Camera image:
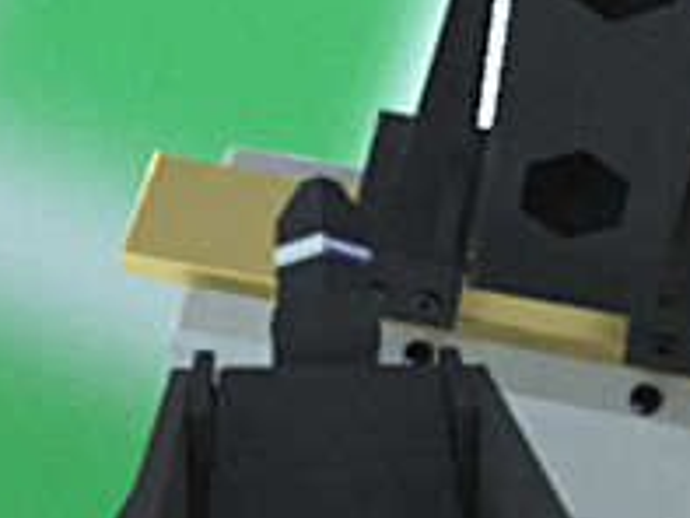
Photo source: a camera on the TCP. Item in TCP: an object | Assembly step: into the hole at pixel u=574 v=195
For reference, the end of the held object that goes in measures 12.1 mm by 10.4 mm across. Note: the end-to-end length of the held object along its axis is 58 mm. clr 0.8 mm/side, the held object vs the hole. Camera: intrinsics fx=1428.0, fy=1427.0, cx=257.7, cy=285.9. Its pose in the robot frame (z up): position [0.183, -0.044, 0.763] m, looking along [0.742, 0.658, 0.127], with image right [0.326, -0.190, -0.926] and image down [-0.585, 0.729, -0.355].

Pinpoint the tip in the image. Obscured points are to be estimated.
(319, 187)
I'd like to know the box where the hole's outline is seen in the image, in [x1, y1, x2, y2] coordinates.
[519, 151, 630, 238]
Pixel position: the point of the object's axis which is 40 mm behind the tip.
(329, 505)
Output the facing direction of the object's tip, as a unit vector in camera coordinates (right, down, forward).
[0.00, -0.85, 0.53]
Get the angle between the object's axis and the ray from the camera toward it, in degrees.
54°
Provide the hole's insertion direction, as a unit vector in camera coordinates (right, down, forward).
[0.25, -0.67, 0.70]
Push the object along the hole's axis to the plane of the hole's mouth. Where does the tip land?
(333, 147)
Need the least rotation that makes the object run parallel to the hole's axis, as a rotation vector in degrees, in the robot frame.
[0, 17, 12]
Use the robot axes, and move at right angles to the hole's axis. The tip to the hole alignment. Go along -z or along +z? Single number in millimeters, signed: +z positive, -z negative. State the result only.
-29
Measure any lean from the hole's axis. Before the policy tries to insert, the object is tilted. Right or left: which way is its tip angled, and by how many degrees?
Left, 16 degrees
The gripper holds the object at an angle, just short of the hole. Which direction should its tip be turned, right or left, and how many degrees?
Right, 16 degrees
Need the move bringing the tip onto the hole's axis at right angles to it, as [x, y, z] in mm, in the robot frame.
[2.5, -3.6, -28.8]
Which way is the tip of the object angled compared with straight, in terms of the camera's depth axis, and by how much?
Toward the camera, 13°
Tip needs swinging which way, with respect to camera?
Away from the camera.
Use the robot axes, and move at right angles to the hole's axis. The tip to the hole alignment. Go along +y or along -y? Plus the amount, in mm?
-y, 4 mm
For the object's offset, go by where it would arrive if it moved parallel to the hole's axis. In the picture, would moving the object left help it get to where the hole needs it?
No
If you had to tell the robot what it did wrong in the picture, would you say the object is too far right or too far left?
I'd say it's too far left.
